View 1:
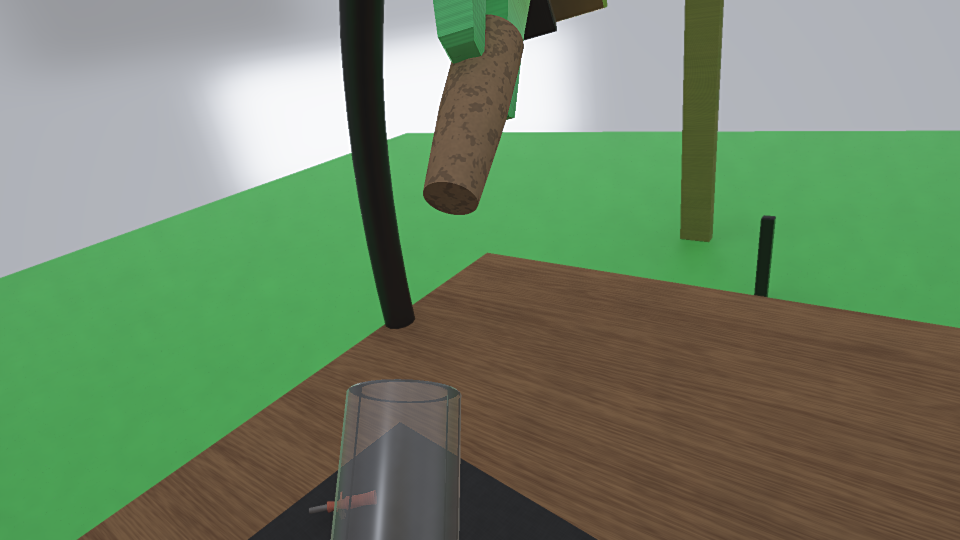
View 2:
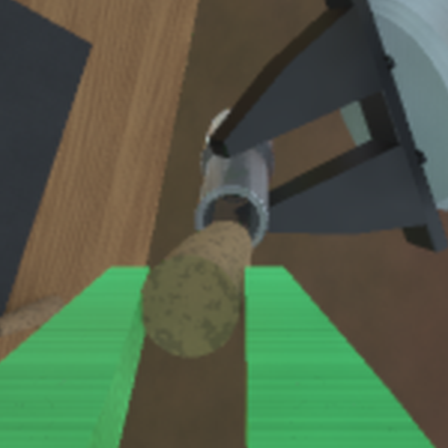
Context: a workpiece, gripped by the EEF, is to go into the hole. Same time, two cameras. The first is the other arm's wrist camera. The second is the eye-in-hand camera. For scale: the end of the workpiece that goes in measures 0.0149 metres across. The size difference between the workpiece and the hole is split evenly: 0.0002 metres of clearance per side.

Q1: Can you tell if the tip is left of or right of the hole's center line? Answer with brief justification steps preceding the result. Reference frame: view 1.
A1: Tip at (450, 199), hole at (404, 392)
Gap along the axis ≈ 37.7 mm
Pushed straight in, it lands at (445, 388)
Its miss has a component of 40.2 px right
Scale that way ≈ 5.87 px/mm
Offset = 40.2 / 5.87 = 6.8 mm
=> Right

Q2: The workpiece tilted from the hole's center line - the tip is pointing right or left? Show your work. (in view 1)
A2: Tip at (450, 199)
30 mm back along its center line: (479, 89)
If it were straight, that would be at (453, 85)
The difference has a component of 25.4 px right
At about 4.47 px/mm, that's 25.4 / 4.47 = 5.7 mm
Its tail end leans asin(5.7 / 30) = 11° that way, so its tip points left
=> Left

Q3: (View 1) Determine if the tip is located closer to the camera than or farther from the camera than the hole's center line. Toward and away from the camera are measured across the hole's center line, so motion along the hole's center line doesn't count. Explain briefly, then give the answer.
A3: View 1: tip at (450, 199), hole at (404, 392)
View 2: tip at (225, 246), hole at (231, 221)
Let g be the gap along the axis, d the offset away from view 1's camera, and s the offset to the right in view 1
s ≈ 6.9 mm
In view 1 it looks 37.7 mm out along the axis: 0.98 g - 0.21 d + 0.01 s = 37.7
In view 2 it looks -0.6 mm across the axis (right is positive): -0.85 d - 0.53 s = -0.6
Solving: g = 37.6 mm, d = -3.6 mm
=> Closer

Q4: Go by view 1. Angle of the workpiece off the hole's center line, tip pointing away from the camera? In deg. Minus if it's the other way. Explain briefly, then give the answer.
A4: Tip at (450, 199)
30 mm back along its center line: (479, 89)
If it were straight, that would be at (453, 85)
The difference has a component of 0.1 px farther from the camera
At about 3.31 px/mm, that's 0.1 / 3.31 = 0.0 mm
Its tail end leans asin(0.0 / 30) = 0° that way
=> 0
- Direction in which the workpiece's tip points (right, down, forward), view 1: [-0.19, 0.88, -0.44]
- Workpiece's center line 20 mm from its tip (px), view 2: (212, 268)
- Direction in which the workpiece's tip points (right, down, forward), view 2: [0.11, 0.01, 0.99]
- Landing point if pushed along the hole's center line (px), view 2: (232, 193)
